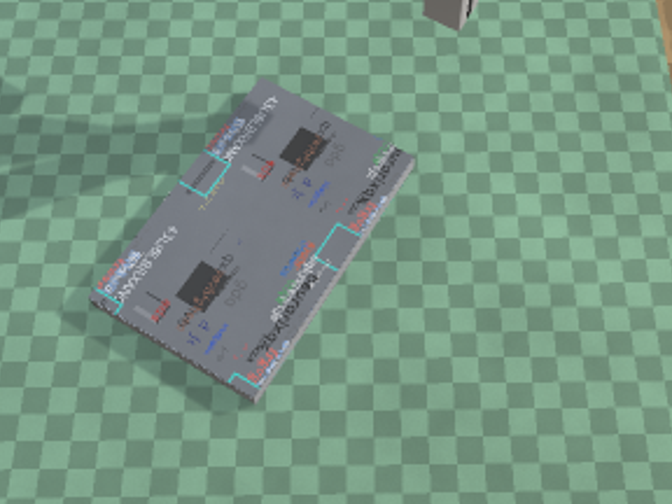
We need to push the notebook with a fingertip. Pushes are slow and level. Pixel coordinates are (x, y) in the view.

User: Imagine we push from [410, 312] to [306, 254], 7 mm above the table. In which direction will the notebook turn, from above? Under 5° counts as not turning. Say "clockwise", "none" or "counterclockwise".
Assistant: none
